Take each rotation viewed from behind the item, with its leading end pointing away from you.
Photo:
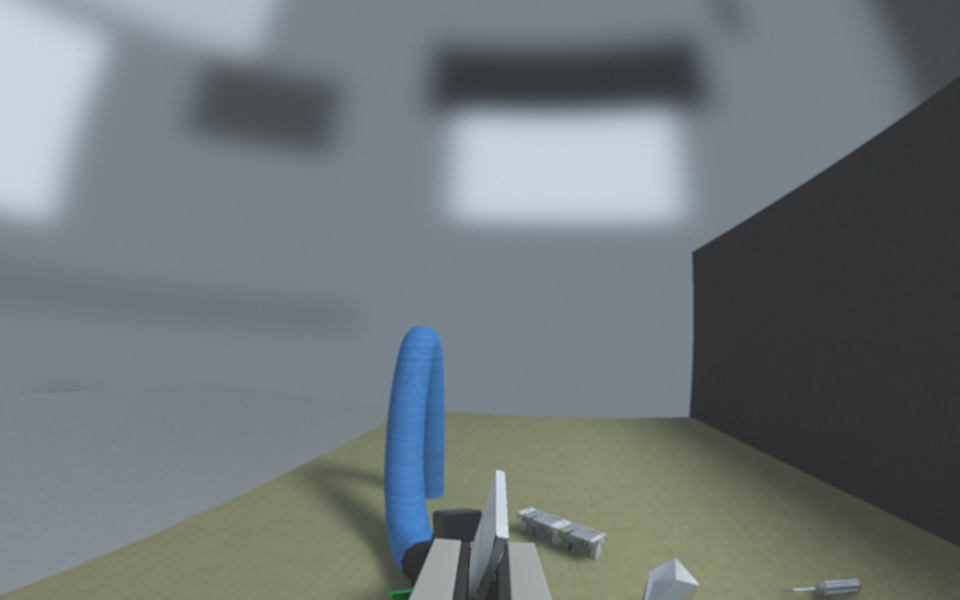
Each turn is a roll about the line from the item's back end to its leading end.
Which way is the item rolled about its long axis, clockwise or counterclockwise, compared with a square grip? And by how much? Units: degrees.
Clockwise, 13°
